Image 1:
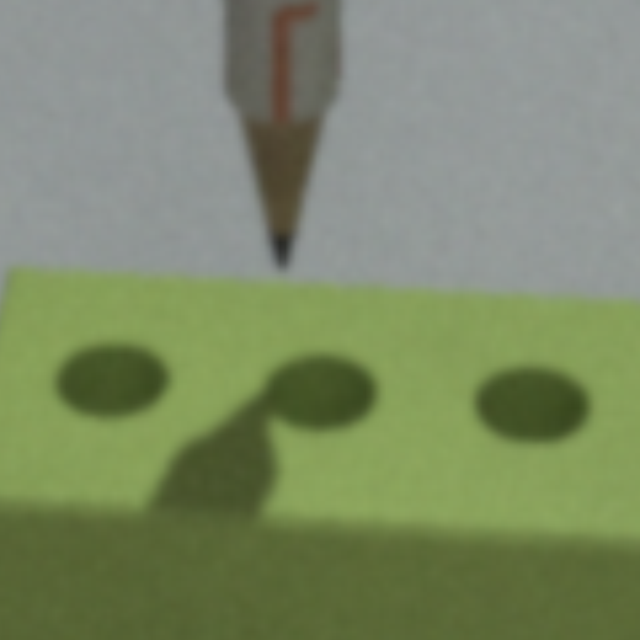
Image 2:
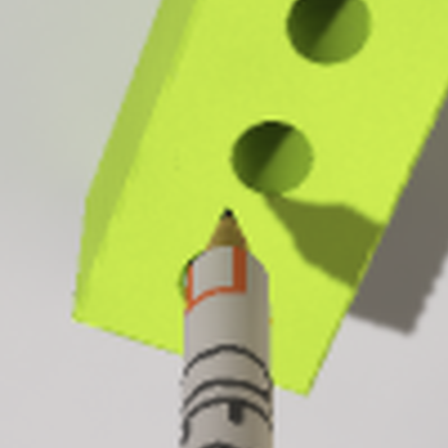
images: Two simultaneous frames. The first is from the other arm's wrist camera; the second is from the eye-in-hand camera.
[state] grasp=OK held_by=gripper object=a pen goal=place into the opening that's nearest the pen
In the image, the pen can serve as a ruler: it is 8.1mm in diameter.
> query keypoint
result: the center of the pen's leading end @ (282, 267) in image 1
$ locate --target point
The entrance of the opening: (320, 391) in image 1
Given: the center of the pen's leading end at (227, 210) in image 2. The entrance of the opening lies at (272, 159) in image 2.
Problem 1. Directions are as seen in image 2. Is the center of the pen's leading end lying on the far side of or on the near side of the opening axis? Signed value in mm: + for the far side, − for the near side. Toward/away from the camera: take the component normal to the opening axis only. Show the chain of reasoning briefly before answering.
Image 2: leading end at (227, 210), opening at (272, 159)
Image 1: leading end at (282, 267), opening at (320, 391)
Let g be the gap along the axis, d the offset away from image 2's camera, and s the offset to the right in image 2
s ≈ -4.7 mm
In image 2 it looks 5.0 mm out along the axis: 0.43 g + 0.9 d + 0.02 s = 5.0
In image 1 it looks 9.2 mm out along the axis: 0.76 g - 0.19 d - 0.63 s = 9.2
Solving: g = 8.6 mm, d = 1.6 mm
Answer: 1.6
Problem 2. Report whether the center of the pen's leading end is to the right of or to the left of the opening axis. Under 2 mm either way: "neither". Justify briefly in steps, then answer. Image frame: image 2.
Leading end at (227, 210), opening at (272, 159)
Gap along the axis ≈ 8.6 mm
Pushed straight in, it lands at (227, 174)
Its miss has a component of 44.6 px left
Scale that way ≈ 9.44 px/mm
Offset = 44.6 / 9.44 = 4.7 mm
Answer: Left
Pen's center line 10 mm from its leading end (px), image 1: (282, 156)
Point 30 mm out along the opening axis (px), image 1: (324, 54)
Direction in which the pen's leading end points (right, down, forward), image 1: [0.04, 0.67, 0.75]
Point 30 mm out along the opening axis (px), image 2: (277, 295)
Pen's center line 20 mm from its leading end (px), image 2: (227, 304)
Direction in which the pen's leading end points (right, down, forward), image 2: [0.01, -0.54, 0.84]
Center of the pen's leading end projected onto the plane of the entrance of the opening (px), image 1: (282, 356)
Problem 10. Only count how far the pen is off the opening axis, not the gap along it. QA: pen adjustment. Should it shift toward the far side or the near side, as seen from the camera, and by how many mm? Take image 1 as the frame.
Near side, 4.1 mm
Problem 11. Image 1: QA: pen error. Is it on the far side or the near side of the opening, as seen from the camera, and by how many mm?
Far side, 4.1 mm
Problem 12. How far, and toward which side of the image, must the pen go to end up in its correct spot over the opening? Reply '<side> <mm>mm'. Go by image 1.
right 2.9mm
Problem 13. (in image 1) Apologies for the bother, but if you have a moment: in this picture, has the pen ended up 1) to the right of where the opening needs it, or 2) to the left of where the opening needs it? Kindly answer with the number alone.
2
